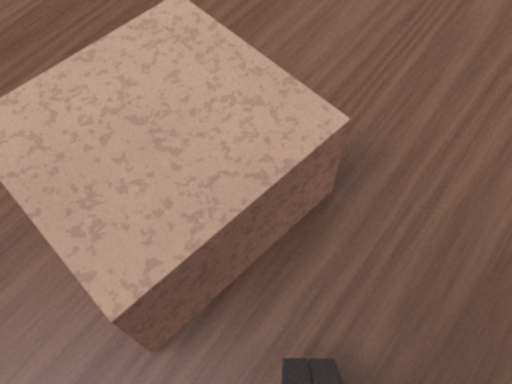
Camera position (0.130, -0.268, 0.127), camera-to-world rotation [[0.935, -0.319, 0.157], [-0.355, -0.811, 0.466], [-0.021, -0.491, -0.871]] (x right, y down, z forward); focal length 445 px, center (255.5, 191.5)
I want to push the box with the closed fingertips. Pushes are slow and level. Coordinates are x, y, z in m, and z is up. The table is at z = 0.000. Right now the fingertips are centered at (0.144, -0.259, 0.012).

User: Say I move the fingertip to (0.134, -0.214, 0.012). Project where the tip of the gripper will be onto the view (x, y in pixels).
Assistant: (210, 234)

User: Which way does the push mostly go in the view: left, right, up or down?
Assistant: up

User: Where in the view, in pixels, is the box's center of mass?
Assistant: (166, 161)

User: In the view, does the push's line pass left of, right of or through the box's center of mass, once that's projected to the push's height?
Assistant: Through it

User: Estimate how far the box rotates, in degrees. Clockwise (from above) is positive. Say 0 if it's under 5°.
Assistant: 0
